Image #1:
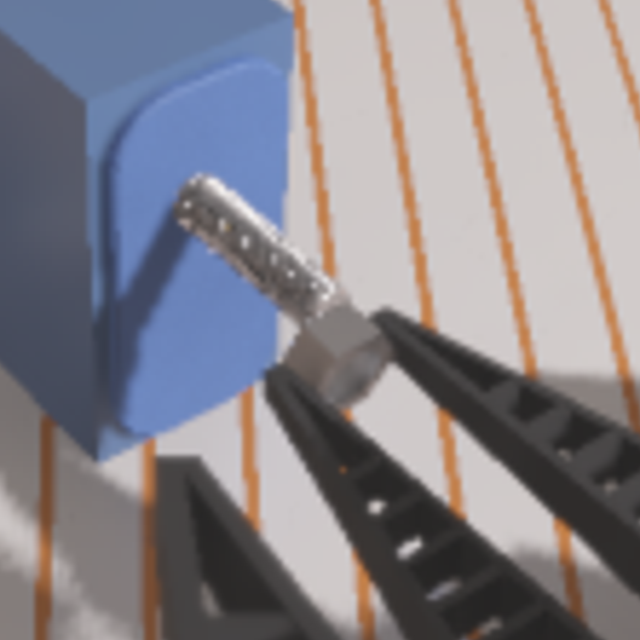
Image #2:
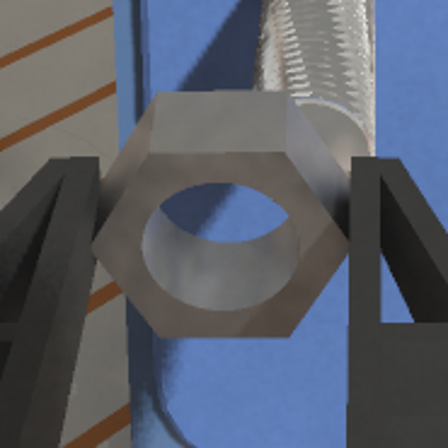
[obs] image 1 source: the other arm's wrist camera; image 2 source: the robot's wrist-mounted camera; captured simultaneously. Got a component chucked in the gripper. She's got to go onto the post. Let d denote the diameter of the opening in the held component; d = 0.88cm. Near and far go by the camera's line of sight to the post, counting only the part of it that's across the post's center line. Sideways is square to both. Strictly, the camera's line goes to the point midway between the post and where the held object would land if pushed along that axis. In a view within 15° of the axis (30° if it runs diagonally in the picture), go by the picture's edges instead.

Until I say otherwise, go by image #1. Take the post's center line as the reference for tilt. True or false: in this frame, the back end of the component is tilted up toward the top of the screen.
False

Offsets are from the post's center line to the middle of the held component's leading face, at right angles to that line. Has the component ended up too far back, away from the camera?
No

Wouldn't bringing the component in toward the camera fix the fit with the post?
No

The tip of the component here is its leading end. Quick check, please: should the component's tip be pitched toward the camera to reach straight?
No

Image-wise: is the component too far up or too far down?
Too far down

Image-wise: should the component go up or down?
Up
